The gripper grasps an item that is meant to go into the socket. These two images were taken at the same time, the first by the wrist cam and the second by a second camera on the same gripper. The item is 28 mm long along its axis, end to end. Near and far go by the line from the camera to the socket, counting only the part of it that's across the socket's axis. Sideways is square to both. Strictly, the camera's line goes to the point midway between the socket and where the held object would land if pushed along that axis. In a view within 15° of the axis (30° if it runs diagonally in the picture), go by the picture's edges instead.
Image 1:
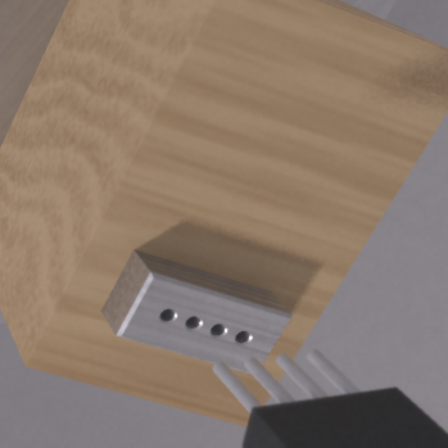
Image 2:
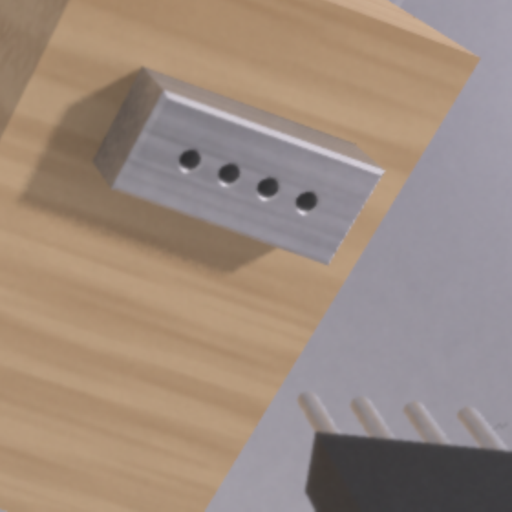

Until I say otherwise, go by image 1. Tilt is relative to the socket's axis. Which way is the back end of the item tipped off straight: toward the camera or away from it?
The back end is tipped away from the camera.
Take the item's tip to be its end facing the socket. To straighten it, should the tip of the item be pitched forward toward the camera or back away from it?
The tip should be pitched back away from the camera.
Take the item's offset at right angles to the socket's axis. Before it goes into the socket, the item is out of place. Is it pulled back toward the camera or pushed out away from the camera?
Pulled back
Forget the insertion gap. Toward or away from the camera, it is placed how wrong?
Too much toward the camera
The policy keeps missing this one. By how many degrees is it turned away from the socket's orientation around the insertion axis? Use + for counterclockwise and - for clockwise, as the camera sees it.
19°
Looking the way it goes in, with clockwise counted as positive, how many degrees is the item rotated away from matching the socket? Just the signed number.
-19
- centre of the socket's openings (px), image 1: (206, 327)
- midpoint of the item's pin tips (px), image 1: (266, 360)
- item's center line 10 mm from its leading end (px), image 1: (337, 434)
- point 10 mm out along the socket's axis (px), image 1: (248, 381)
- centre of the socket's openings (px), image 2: (249, 182)
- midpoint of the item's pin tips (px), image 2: (387, 407)
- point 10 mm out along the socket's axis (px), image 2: (306, 243)
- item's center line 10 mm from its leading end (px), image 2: (448, 496)
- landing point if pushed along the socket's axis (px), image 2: (277, 277)
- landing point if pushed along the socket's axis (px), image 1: (187, 265)
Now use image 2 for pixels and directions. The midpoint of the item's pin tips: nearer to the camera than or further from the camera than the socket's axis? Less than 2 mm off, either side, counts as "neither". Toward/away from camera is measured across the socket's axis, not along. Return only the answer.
further
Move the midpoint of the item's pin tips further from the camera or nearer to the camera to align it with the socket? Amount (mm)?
nearer, 8.7 mm
